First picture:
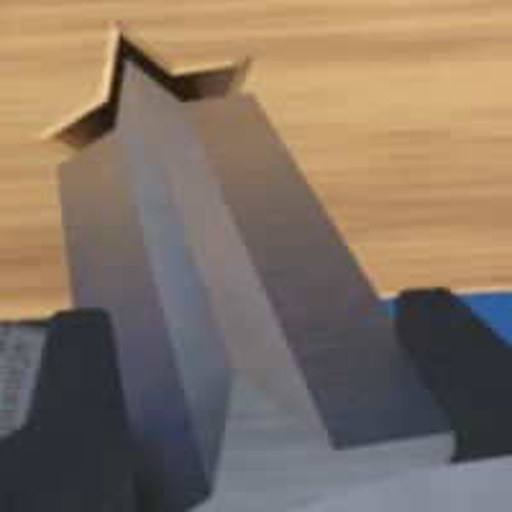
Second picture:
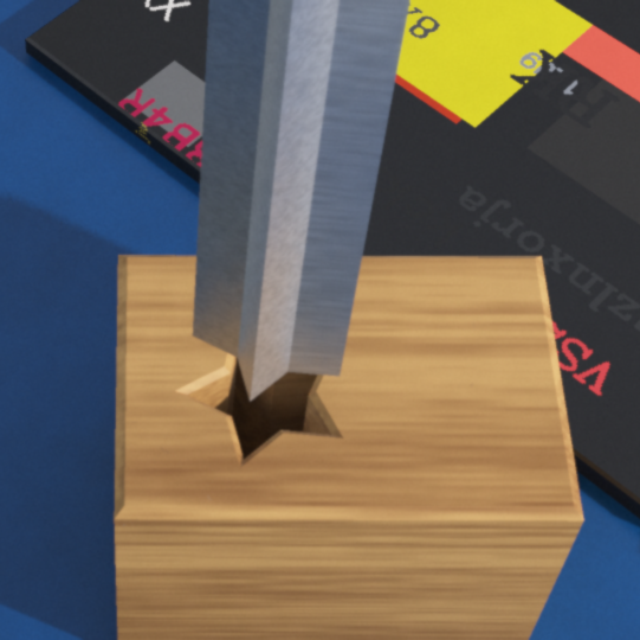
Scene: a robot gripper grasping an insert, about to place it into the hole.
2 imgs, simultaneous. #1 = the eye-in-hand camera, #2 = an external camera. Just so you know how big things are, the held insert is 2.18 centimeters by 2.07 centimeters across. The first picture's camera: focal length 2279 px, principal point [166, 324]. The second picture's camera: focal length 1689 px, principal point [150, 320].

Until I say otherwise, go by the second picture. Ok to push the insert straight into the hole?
Yes. It's lined up and straight, so guide it straight in.
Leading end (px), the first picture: [165, 161]
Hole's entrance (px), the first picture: [156, 132]
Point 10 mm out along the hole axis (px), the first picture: [162, 150]
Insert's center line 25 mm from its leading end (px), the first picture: [184, 214]
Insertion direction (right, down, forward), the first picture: [-0.07, -0.27, 0.96]
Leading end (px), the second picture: [272, 336]
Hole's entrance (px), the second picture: [266, 391]
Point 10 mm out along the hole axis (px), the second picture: [270, 355]
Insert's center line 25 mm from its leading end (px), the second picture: [285, 230]
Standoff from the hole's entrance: 0.0150 m
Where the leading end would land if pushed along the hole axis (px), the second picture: [265, 391]
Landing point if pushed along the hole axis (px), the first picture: [156, 133]
